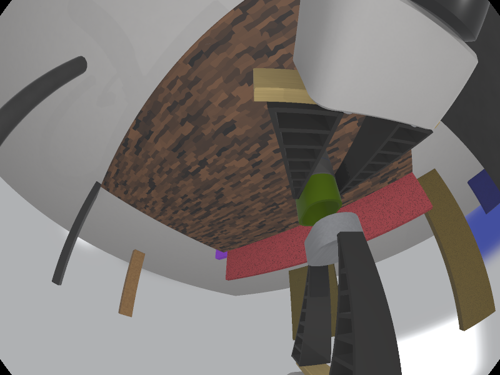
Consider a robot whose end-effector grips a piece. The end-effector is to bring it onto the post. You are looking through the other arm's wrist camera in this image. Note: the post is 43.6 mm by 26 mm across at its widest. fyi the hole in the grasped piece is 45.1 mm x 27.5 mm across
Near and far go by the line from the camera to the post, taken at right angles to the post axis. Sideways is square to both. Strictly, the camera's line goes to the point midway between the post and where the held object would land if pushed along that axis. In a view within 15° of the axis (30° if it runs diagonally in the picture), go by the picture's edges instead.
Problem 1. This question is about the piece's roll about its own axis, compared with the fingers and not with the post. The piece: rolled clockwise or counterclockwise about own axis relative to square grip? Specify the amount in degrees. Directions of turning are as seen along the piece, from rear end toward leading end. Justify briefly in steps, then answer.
Across its leading end, its midline runs from (308, 233) to (349, 230)
Square in the fingers, that would run from (308, 233) to (349, 230)
So it's rolled about 0°
Answer: 0°
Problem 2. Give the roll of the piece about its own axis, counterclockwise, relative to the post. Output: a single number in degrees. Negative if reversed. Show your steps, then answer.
Across its leading end, its midline runs from (308, 233) to (349, 230)
Matched to the post, that would run from (308, 233) to (349, 230)
So it's rolled about 0°
Answer: 0
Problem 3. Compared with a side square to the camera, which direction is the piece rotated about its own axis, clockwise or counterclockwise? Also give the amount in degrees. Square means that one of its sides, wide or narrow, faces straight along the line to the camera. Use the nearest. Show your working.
Across its leading end, its midline runs from (308, 233) to (349, 230)
Square to the camera, that would run from (308, 238) to (351, 225)
So it's rolled about 27° clockwise
Answer: 27° clockwise
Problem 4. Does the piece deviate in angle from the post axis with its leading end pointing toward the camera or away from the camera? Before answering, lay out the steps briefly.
If it were straight, the piece would be seen about 73° from end-on
It's seen about 66° from end-on
Its rear end leans 73 - 66 = 7° toward the camera, so its leading end points away from the camera
Answer: Away
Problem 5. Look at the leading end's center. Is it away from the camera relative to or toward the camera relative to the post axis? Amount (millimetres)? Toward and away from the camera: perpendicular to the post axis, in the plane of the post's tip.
2.9 mm toward
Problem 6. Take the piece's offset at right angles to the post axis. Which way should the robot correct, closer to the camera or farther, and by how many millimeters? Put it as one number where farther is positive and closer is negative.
+2.9 mm
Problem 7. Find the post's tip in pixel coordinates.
(319, 214)
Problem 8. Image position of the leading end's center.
(329, 232)
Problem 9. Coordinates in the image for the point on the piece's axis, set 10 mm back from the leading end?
(333, 245)
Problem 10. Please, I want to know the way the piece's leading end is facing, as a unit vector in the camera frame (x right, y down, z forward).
[-0.02, -0.76, 0.65]
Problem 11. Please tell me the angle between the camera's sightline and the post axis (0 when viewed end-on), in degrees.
67
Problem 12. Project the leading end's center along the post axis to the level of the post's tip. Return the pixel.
(325, 211)
